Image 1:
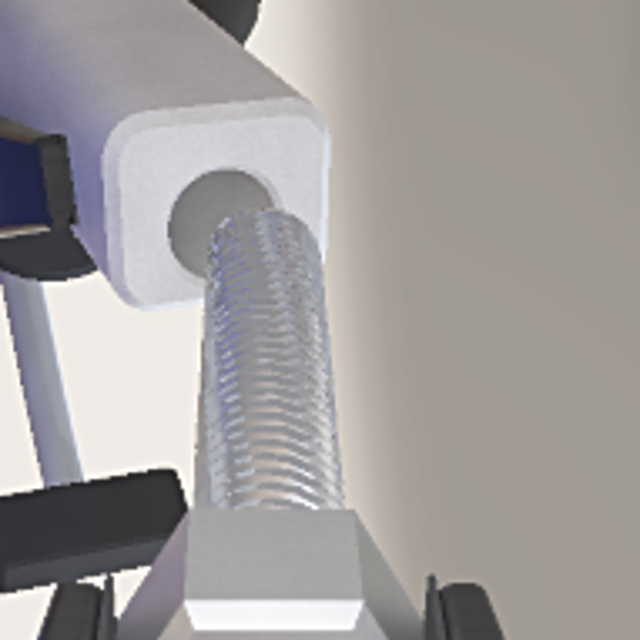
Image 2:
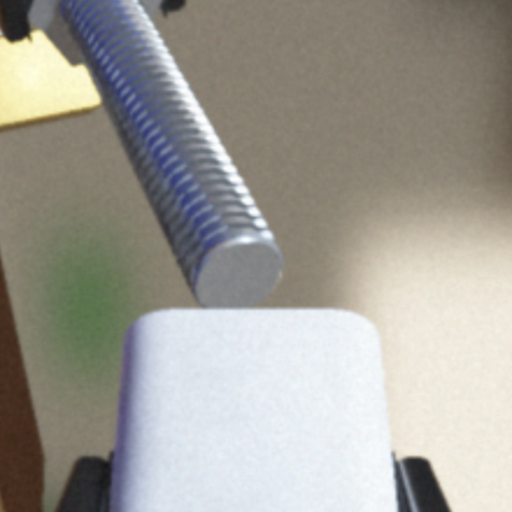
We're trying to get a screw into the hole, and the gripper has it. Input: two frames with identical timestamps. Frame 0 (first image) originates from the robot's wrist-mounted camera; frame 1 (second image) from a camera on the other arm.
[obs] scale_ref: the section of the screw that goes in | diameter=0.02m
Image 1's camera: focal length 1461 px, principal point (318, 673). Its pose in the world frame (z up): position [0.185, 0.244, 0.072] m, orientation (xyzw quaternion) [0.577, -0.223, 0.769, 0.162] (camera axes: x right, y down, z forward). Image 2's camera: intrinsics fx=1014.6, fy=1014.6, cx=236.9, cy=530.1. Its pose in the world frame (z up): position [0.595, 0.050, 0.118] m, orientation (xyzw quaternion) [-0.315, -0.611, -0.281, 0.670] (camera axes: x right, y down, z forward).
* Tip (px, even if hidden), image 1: (264, 259)
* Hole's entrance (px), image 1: (224, 228)
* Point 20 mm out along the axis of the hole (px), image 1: (261, 269)
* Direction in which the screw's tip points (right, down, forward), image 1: [-0.04, -0.62, 0.78]
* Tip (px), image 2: (239, 278)
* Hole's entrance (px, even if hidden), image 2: (251, 364)
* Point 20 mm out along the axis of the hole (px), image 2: (250, 286)
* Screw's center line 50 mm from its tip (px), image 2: (163, 130)
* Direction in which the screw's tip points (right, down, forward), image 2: [0.34, 0.79, -0.51]
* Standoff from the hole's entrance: 27 mm
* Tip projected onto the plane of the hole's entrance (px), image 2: (239, 383)
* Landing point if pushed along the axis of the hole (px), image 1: (213, 203)
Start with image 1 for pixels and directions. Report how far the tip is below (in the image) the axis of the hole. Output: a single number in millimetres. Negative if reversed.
-5
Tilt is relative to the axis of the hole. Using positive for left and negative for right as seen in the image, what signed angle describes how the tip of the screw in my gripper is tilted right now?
-20°
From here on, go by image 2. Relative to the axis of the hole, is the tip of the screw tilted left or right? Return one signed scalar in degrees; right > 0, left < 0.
20
